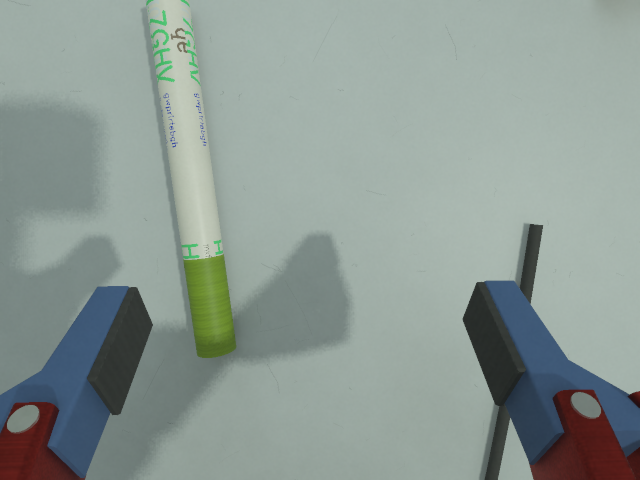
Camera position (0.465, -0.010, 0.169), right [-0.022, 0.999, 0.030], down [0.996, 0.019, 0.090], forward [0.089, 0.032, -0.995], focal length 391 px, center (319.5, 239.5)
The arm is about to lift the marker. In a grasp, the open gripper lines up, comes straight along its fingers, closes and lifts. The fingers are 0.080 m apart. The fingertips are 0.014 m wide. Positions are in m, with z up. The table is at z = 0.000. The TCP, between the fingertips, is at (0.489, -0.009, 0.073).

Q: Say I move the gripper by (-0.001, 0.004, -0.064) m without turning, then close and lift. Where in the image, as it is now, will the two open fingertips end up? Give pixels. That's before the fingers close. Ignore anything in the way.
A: (220, 262) and (414, 260)

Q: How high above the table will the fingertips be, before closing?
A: 0.009 m

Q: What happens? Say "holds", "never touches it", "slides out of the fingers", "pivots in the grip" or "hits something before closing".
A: hits something before closing
